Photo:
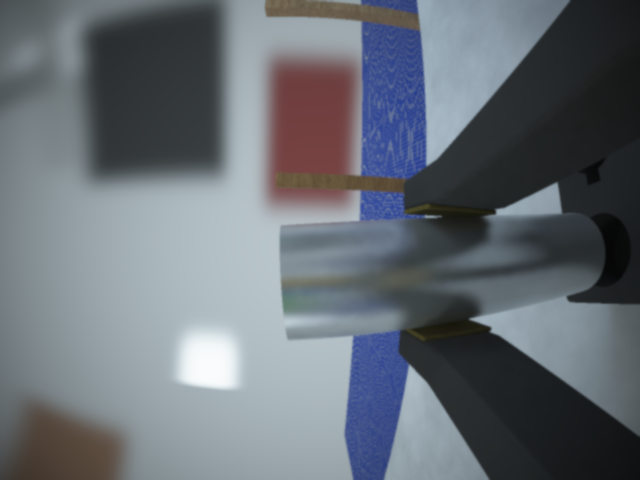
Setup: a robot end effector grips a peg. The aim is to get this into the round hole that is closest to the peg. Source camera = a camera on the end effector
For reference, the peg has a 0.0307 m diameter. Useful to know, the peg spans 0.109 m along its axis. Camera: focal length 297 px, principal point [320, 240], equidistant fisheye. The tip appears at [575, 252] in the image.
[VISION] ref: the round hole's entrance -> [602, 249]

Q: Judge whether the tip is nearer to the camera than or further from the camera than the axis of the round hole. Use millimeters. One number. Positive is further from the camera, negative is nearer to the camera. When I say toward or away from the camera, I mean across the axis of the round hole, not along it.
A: -1.3
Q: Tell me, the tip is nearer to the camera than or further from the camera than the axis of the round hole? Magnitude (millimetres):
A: nearer, 1.3 mm
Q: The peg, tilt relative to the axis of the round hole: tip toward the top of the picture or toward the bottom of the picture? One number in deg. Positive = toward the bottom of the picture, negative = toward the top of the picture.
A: -5
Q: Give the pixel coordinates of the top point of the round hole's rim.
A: [601, 212]
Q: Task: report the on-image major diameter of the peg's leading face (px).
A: 79 px
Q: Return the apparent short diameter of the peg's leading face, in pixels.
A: 55 px
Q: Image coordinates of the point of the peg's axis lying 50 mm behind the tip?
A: [480, 265]
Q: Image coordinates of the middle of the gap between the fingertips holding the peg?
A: [436, 269]
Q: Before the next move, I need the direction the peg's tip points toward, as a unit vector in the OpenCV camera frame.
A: [1.00, -0.06, 0.07]
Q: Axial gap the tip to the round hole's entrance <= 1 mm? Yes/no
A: no
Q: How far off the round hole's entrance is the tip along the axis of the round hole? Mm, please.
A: 24.8 mm
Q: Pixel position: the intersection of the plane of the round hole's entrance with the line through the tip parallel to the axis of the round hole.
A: [604, 252]
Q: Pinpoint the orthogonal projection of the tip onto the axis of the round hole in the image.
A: [572, 249]
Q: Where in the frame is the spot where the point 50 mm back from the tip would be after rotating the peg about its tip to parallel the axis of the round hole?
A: [480, 252]
